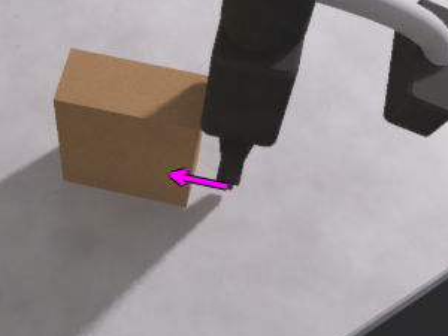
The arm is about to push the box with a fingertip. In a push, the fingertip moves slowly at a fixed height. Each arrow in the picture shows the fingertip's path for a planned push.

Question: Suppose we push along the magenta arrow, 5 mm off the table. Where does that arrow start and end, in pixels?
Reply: From (226, 186) to (172, 174)

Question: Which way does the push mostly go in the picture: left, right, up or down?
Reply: left

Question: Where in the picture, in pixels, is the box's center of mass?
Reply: (132, 132)

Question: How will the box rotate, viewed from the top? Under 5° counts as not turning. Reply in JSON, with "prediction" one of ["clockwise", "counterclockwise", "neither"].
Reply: {"prediction": "neither"}
